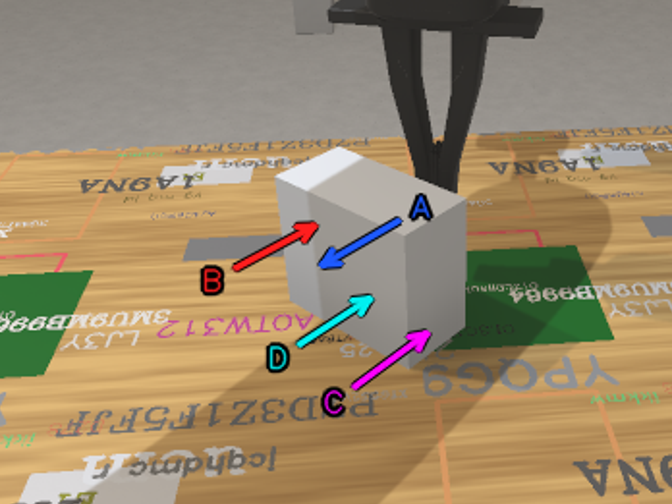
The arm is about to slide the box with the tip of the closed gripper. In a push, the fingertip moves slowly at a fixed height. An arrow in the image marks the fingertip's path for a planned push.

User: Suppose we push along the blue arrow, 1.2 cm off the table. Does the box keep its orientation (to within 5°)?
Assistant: No.
